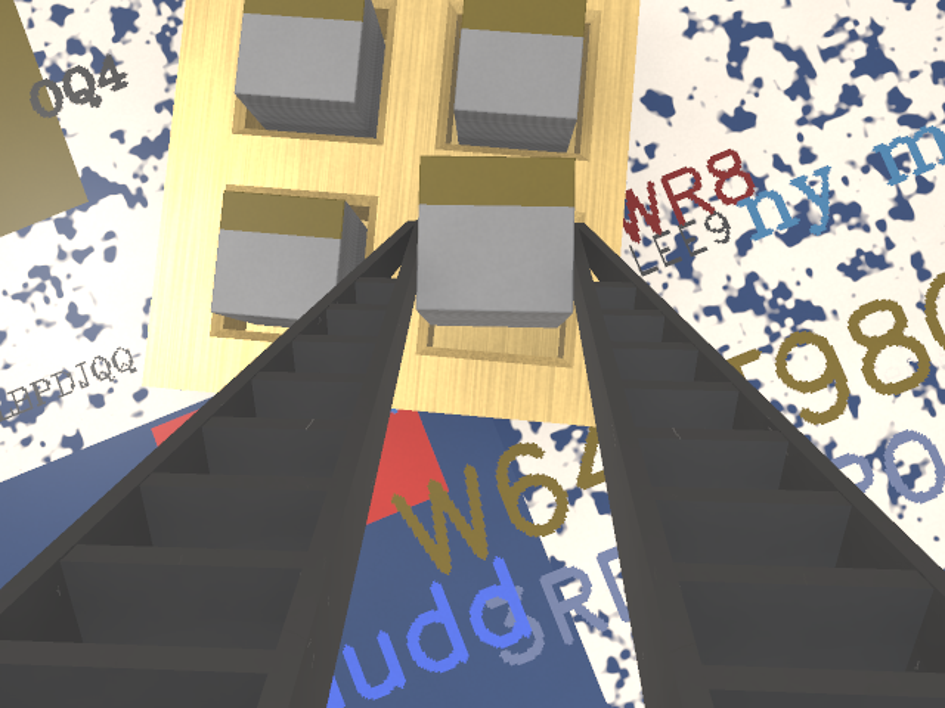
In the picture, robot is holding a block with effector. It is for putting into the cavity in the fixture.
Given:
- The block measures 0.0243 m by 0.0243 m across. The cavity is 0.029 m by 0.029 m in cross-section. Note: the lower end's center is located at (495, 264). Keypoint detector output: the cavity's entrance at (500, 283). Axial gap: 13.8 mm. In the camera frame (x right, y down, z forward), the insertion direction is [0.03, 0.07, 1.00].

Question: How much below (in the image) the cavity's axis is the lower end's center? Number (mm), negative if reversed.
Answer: -2

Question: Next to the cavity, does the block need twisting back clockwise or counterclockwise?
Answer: clockwise

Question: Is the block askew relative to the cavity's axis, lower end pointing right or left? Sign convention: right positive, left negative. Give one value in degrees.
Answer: 0
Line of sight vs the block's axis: 9°
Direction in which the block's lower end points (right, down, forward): [0.03, 0.07, 1.00]
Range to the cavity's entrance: 17.2 cm
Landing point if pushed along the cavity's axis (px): (494, 274)
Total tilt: 0°
